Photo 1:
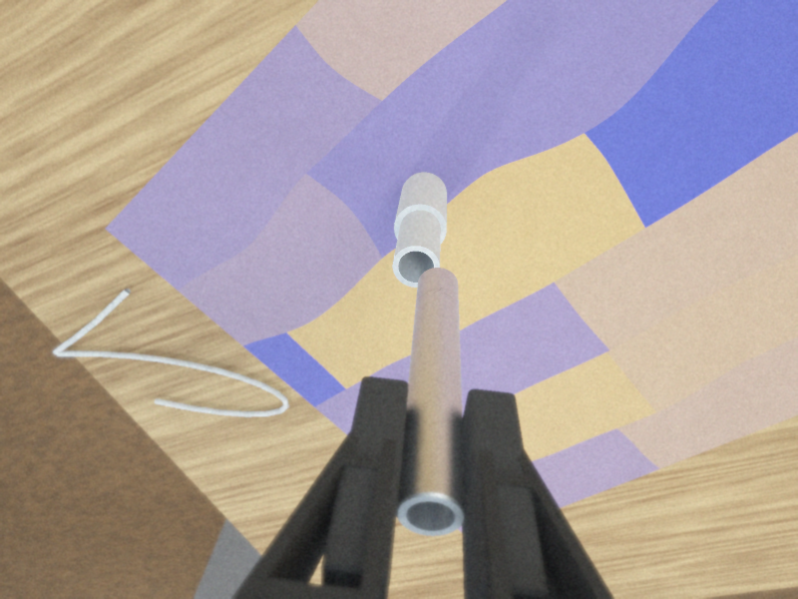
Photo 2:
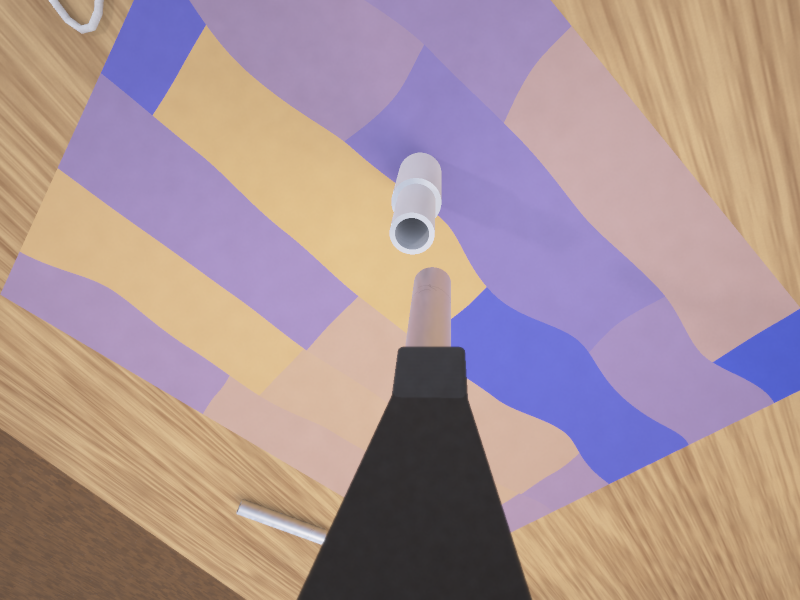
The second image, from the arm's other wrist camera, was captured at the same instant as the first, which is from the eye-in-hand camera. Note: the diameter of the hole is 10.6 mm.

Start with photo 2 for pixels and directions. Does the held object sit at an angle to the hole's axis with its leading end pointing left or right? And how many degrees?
right, 0.9 degrees

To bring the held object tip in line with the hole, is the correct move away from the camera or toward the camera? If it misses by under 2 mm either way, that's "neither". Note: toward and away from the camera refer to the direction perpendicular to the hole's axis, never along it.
toward

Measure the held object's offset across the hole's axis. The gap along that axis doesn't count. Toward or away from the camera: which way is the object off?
Away from the camera

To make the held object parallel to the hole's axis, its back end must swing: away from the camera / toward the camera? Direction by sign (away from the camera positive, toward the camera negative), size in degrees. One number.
-0.2
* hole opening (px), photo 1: [416, 267]
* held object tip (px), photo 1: [437, 285]
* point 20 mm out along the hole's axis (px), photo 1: [412, 303]
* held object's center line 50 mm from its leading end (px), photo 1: [433, 436]
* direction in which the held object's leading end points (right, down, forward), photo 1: [0.08, -0.54, 0.84]
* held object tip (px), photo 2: [432, 283]
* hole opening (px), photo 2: [411, 234]
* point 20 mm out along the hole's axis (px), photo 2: [407, 264]
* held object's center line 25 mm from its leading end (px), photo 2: [428, 338]
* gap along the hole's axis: 20.2 mm
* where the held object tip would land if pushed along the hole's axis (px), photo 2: [433, 251]
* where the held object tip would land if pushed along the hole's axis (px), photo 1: [438, 249]

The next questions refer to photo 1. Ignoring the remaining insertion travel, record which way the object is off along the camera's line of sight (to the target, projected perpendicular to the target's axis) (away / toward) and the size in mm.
Toward, 6.2 mm
